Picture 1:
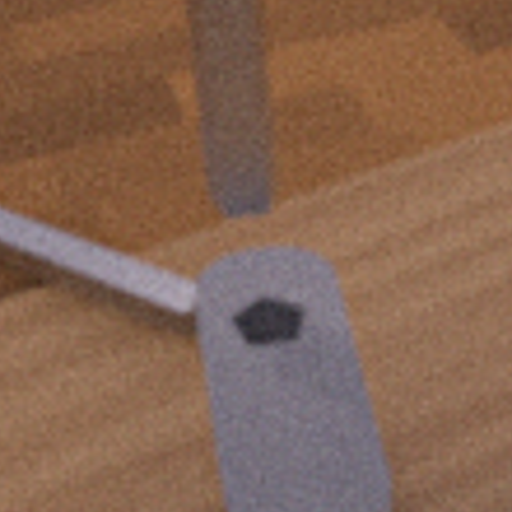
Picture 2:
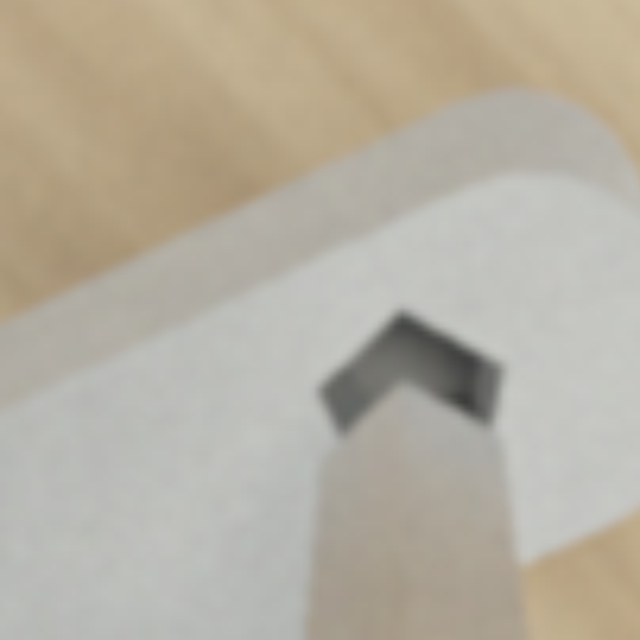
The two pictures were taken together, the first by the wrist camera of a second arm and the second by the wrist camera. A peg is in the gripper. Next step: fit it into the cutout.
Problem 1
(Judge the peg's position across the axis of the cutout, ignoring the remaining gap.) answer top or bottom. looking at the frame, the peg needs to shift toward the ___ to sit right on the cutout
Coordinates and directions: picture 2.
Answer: bottom

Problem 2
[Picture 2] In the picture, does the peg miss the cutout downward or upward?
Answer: It misses upward in the picture.

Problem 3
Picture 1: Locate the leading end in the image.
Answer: [245, 198]

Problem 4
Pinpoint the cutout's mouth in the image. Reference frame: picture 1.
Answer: [269, 321]

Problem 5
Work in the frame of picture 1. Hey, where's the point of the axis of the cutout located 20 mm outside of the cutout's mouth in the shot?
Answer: [260, 233]

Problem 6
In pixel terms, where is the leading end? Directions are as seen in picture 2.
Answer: [414, 477]

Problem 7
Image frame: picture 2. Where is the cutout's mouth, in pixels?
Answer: [414, 408]

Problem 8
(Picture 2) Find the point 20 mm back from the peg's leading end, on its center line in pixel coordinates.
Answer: [416, 564]

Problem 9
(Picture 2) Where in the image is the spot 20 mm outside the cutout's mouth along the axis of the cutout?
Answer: [415, 480]

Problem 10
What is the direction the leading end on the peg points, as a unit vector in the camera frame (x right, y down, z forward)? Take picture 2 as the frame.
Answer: [-0.02, -0.42, 0.91]

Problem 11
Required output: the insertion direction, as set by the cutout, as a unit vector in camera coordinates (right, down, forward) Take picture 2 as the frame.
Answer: [-0.02, -0.42, 0.91]

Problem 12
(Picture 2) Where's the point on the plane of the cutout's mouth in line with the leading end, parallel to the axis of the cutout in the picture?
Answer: [413, 380]

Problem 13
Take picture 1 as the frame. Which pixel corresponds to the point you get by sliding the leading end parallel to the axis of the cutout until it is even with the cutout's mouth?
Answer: [258, 320]
